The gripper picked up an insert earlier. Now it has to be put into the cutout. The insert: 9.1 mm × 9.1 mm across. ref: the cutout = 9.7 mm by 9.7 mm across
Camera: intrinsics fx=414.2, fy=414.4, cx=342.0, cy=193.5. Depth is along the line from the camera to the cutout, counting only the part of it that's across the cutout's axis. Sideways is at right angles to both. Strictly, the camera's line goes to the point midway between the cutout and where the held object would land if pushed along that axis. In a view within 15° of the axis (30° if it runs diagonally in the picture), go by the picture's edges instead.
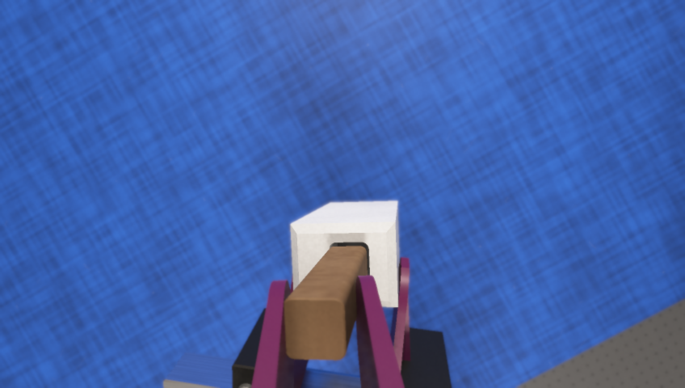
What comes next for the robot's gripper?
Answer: It's lined up and straight, so guide it straight in.
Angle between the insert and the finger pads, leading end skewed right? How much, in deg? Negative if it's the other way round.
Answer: 11
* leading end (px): (347, 265)
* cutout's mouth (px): (349, 262)
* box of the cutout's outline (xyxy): [328, 241, 370, 282]
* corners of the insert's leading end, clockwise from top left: (327, 246), (366, 245), (367, 284), (329, 284)
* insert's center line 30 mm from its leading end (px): (324, 309)
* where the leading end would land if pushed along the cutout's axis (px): (349, 262)
